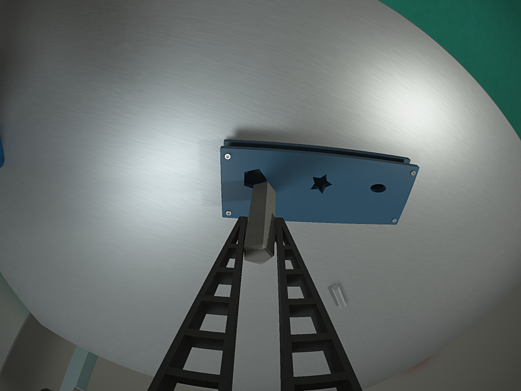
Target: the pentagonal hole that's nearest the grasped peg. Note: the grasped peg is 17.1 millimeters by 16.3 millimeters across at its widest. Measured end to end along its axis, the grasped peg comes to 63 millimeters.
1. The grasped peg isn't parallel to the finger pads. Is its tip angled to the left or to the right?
right
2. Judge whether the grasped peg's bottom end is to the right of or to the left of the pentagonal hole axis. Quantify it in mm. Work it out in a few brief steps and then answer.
Tip at [263, 190], pentagonal hole at [254, 179]
Gap along the axis ≈ 2.2 mm
Pushed straight in, it lands at [263, 188]
Its miss has a component of 9.6 px to the right
Scale that way ≈ 1.35 px/mm
Offset = 9.6 / 1.35 = 7.1 mm
Answer: 7.1 mm right
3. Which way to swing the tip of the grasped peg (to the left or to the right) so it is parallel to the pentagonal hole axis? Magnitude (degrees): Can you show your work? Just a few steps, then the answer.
Tip at [263, 190]
50 mm back along its center line: [258, 238]
If it were straight, that would be at [262, 235]
The difference has a component of 3.7 px to the left
At about 1.77 px/mm, that's 3.7 / 1.77 = 2.1 mm
Its tail end leans asin(2.1 / 50) = 2° that way, so its tip points to the right
Answer: 2° left
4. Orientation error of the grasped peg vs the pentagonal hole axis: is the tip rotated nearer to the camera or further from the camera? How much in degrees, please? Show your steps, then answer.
If it were straight, the grasped peg would be seen about 31° from end-on
It's seen about 34° from end-on
Its tail end leans 34 - 31 = 3° further from the camera, so its tip points nearer to the camera
Answer: 3° nearer
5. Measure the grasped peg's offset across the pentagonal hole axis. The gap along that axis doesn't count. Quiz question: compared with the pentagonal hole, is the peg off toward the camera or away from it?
Away from it
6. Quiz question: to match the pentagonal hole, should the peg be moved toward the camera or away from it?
Toward it
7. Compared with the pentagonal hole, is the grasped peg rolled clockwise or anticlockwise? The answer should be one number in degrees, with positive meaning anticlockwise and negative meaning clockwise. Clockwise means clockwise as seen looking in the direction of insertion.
2
